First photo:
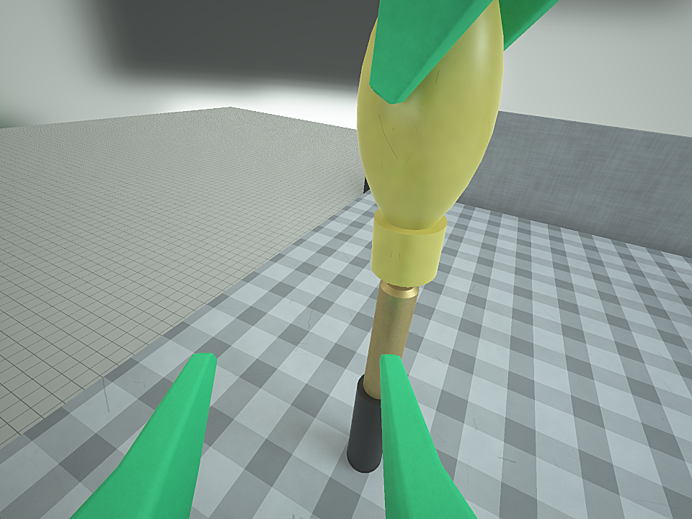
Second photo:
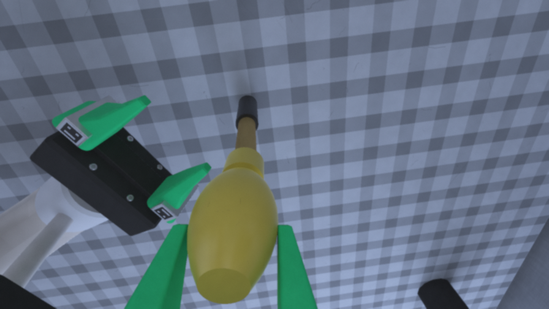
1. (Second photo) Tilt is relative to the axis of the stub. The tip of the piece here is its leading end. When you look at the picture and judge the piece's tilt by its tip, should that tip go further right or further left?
The tip should go further left.
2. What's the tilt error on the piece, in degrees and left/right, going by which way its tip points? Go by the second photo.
3° right
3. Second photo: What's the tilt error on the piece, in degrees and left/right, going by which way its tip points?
3° right
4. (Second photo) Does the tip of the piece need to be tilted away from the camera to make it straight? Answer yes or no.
no
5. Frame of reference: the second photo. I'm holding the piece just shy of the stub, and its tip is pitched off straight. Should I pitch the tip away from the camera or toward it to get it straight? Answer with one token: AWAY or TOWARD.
TOWARD
